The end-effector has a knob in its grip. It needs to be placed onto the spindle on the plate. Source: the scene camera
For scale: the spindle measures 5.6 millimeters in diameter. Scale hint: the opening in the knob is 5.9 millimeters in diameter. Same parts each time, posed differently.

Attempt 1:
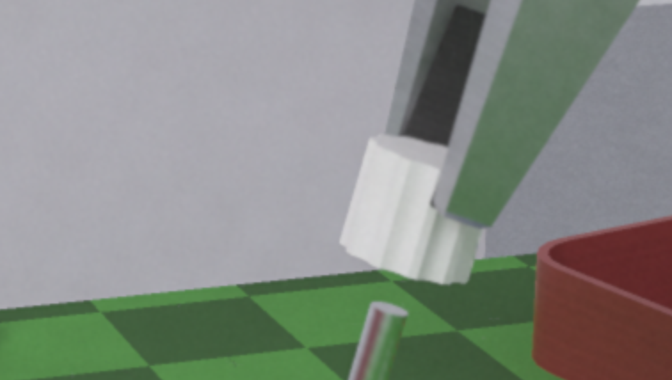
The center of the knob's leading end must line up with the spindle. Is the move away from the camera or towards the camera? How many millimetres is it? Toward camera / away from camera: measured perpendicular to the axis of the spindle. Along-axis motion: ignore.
Away, 4.0 mm
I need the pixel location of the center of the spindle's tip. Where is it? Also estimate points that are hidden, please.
(389, 308)
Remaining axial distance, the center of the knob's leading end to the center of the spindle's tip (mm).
8.5 mm

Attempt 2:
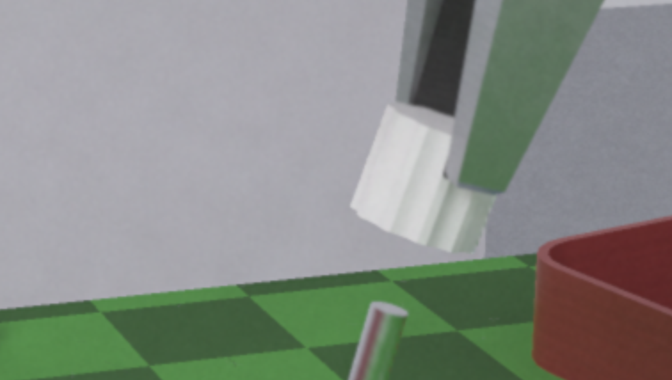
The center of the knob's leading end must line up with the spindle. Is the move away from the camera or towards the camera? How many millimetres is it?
0.0 mm
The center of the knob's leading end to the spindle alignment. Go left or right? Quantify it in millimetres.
Right, 0.1 mm
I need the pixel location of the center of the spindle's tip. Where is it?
(389, 308)
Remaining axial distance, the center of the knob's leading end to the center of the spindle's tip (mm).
12.6 mm

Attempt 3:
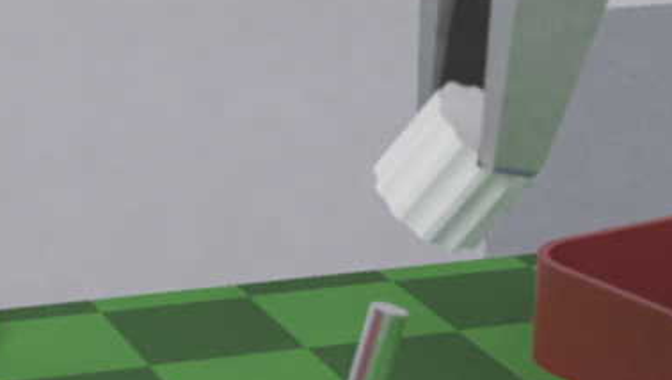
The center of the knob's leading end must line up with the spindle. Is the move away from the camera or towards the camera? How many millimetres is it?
Towards, 6.9 mm
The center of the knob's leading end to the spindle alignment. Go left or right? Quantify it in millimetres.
Left, 0.9 mm
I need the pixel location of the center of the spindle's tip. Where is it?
(389, 308)
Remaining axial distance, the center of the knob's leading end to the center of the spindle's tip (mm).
15.3 mm

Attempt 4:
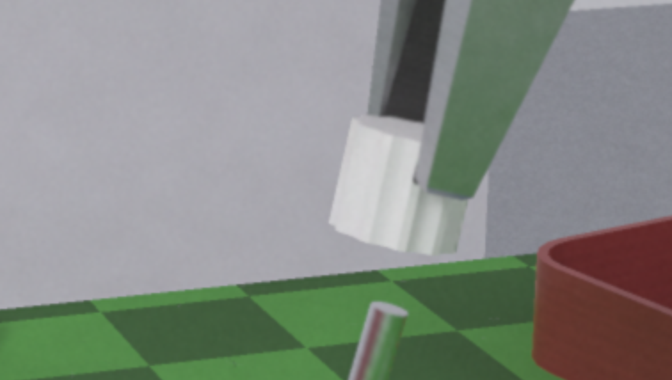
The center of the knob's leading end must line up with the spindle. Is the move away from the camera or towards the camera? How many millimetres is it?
Towards, 3.4 mm
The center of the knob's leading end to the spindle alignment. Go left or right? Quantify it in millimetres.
Right, 2.5 mm
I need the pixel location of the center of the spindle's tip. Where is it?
(389, 308)
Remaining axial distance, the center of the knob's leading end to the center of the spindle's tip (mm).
9.9 mm

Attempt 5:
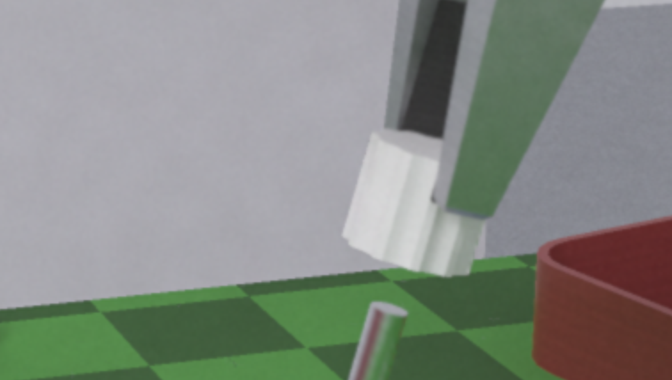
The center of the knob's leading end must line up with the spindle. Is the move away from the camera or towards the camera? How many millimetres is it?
0.0 mm
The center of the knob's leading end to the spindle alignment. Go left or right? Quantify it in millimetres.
0.0 mm
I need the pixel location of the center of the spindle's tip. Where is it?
(389, 308)
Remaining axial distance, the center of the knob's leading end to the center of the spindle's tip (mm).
8.7 mm

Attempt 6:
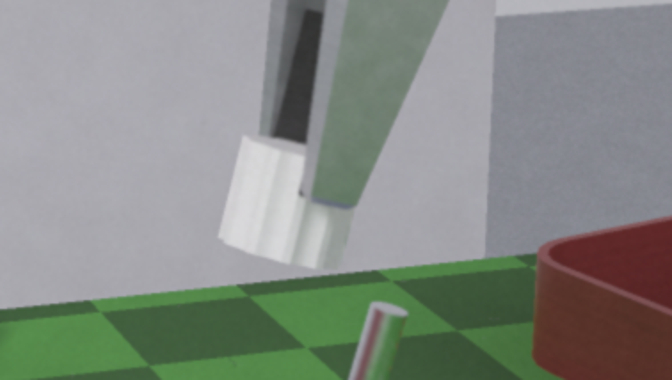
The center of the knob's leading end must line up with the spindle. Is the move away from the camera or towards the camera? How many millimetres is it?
Towards, 10.2 mm
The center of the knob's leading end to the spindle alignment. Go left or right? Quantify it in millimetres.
Right, 18.0 mm
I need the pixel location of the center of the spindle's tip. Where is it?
(389, 308)
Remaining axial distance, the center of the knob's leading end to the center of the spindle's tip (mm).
1.1 mm

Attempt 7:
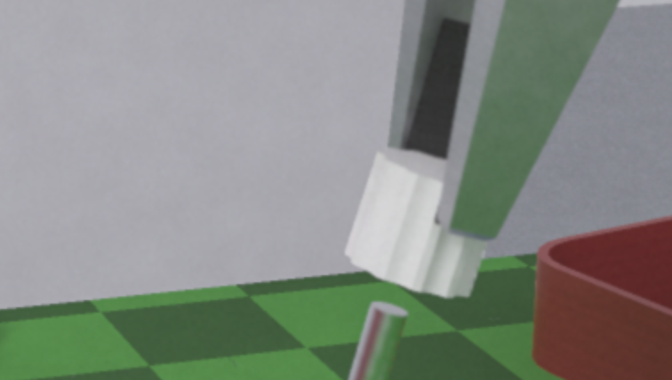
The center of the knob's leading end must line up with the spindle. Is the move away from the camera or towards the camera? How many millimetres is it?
Towards, 0.4 mm
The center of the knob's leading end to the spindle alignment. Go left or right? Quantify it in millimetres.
Left, 1.0 mm
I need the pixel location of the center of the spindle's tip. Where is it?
(389, 308)
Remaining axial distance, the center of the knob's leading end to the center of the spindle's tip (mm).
5.9 mm

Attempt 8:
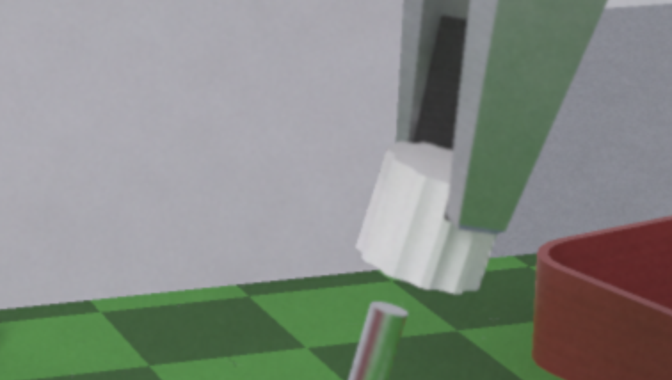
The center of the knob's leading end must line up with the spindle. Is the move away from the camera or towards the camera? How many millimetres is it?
Towards, 6.9 mm
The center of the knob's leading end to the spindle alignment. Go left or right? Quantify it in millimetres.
Left, 2.2 mm
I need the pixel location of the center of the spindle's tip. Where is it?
(389, 308)
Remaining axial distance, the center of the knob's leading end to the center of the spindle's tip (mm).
5.9 mm
